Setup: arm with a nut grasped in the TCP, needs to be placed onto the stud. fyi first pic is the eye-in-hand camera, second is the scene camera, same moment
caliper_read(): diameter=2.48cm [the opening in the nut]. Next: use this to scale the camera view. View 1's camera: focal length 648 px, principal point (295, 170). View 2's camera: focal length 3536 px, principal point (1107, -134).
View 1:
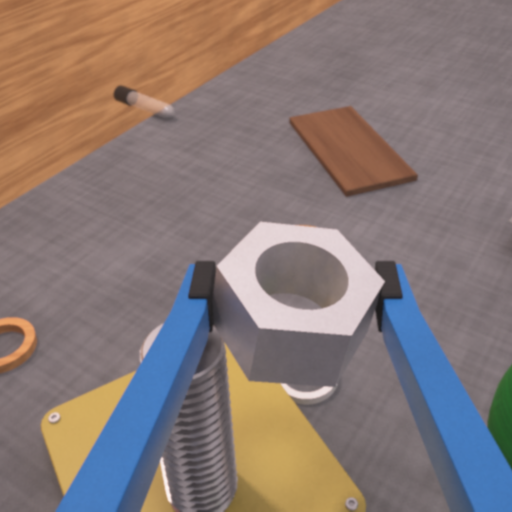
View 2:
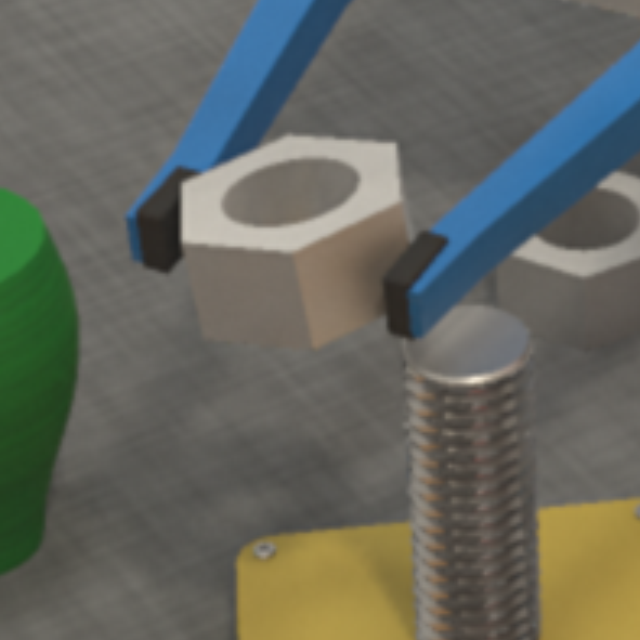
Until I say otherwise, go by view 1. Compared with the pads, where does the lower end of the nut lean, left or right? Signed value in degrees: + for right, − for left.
-9
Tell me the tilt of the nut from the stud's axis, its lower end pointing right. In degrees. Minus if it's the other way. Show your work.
Lower end at (289, 326)
20 mm back along its center line: (301, 274)
If it were straight, that would be at (289, 272)
The difference has a component of 12.0 px right
At about 3.81 px/mm, that's 12.0 / 3.81 = 3.1 mm
Its back end leans asin(3.1 / 20) = 9° that way, so its lower end points left
So: -9
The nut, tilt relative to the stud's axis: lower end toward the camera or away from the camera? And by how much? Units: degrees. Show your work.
Lower end at (289, 326)
20 mm back along its center line: (301, 274)
If it were straight, that would be at (289, 272)
The difference has a component of 2.6 px toward the camera
At about 2.65 px/mm, that's 2.6 / 2.65 = 1.0 mm
Its back end leans asin(1.0 / 20) = 3° that way, so its lower end points away from the camera
So: 3 degrees away
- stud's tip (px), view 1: (182, 346)
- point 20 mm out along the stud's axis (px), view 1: (175, 293)
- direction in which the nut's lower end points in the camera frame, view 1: [-0.16, 0.81, 0.57]
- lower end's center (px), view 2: (311, 289)
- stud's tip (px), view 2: (467, 341)
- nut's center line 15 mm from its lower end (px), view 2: (296, 217)
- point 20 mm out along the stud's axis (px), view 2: (463, 250)
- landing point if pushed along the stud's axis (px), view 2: (312, 310)
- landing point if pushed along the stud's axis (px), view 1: (289, 338)
